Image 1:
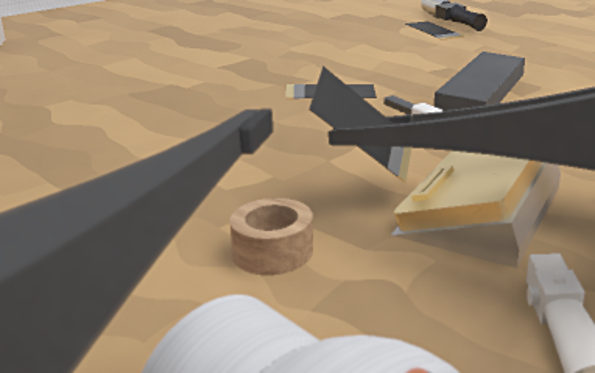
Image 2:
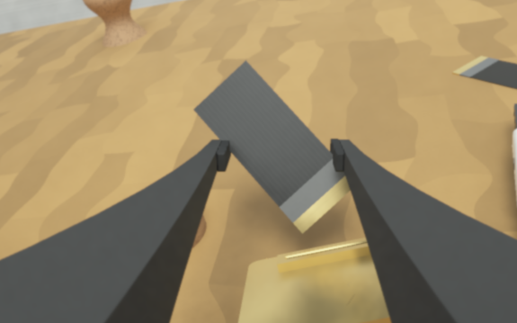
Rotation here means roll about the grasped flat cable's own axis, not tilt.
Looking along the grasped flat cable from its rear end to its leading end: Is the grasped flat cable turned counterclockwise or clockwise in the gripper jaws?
clockwise
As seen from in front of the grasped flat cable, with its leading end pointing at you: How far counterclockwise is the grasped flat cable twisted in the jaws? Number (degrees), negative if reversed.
11
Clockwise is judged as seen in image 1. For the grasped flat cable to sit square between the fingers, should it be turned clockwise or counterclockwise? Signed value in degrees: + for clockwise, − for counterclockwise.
-11
